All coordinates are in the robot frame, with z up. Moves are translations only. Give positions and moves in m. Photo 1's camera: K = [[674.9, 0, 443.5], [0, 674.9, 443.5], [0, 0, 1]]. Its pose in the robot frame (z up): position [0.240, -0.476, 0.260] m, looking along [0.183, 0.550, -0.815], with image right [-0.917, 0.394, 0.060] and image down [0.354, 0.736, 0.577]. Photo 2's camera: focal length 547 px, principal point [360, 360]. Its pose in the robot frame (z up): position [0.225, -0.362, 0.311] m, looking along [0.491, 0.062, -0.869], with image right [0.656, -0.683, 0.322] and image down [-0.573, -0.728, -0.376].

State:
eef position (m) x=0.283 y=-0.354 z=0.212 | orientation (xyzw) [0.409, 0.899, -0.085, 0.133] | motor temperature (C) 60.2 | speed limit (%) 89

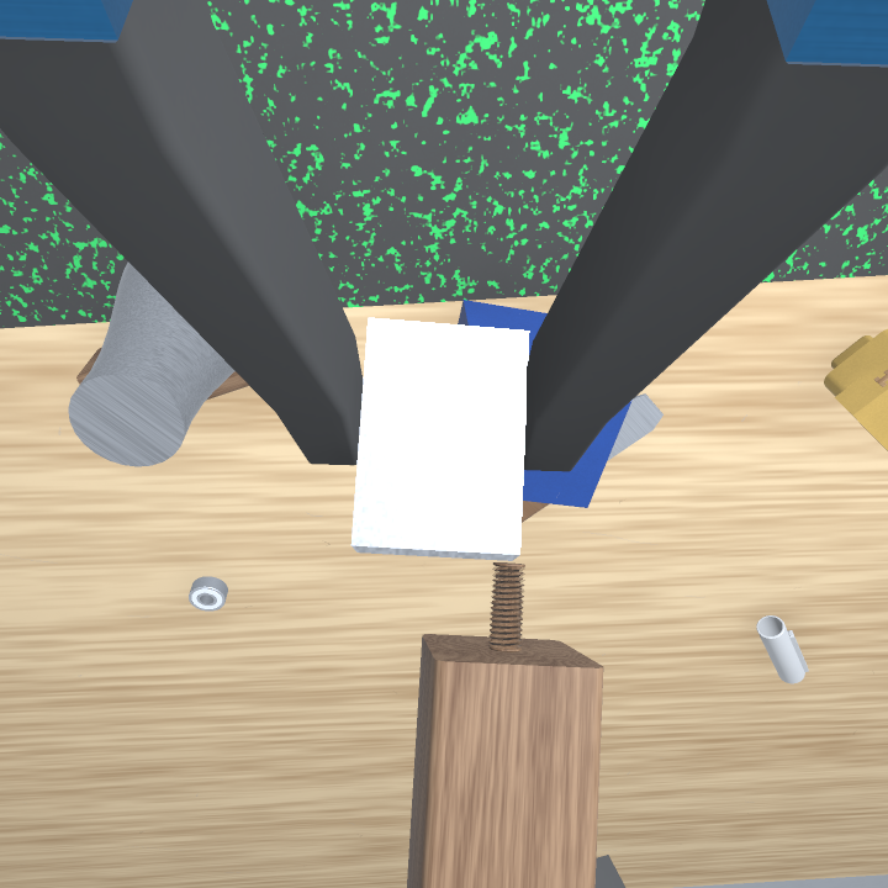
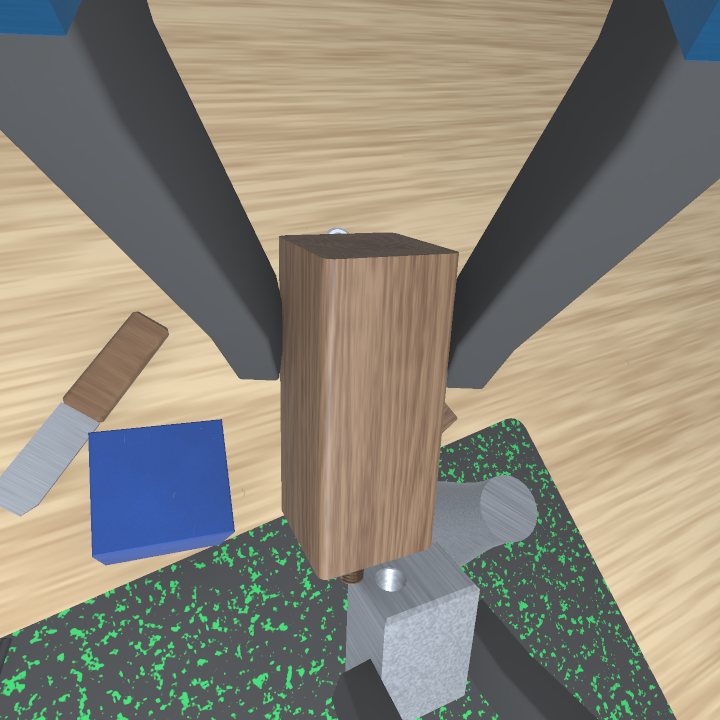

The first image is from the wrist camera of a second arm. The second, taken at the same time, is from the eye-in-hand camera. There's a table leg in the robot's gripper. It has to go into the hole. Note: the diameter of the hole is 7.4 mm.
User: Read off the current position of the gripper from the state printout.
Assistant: x=0.283 y=-0.354 z=0.212

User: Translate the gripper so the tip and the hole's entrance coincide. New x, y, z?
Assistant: x=0.289 y=-0.361 z=0.214
